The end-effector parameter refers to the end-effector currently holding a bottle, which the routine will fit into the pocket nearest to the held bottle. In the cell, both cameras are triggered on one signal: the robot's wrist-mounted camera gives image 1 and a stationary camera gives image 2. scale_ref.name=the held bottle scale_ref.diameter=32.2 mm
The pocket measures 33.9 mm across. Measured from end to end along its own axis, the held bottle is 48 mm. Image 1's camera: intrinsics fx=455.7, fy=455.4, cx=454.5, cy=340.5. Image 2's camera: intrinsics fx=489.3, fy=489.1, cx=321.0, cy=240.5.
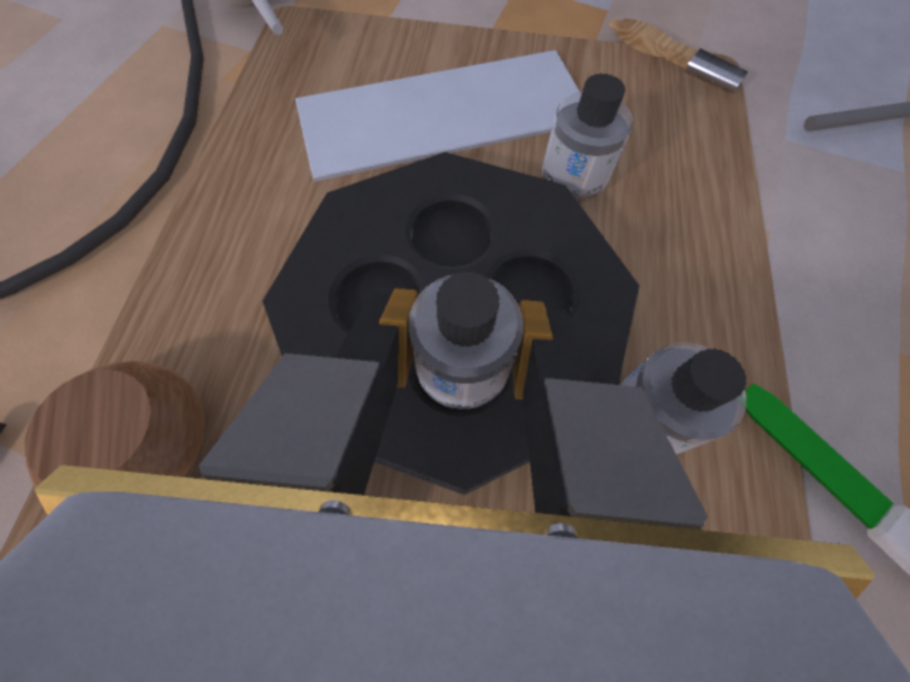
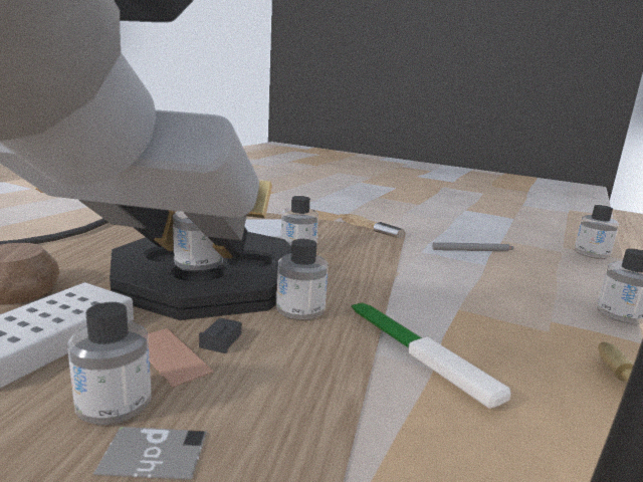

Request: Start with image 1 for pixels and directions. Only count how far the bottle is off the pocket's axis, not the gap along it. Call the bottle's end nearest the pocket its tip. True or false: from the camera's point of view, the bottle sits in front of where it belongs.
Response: True
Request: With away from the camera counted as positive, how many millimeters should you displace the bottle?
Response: 2 mm
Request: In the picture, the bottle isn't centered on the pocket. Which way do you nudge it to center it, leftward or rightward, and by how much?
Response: Leftward, 1 mm
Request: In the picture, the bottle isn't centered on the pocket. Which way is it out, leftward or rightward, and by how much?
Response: Rightward, 1 mm
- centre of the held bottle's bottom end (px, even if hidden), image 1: (462, 365)
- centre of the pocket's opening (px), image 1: (459, 364)
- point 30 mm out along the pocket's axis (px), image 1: (462, 329)
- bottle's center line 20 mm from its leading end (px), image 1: (464, 342)
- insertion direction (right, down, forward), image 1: [-0.02, 0.40, 0.92]
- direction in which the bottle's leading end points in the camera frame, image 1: [-0.01, 0.40, 0.92]
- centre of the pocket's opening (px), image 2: (199, 270)
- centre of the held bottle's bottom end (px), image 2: (199, 263)
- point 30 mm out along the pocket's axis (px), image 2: (198, 229)
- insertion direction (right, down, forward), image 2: [-0.06, 0.95, 0.32]
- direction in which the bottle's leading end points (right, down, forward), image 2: [-0.06, 0.94, 0.32]
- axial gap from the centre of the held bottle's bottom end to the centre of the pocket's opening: 6 mm
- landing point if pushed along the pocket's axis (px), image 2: (199, 272)
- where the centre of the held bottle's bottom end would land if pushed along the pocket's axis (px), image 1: (462, 371)
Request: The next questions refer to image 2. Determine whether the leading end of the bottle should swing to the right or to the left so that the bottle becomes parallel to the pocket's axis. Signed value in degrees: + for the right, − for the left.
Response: 0
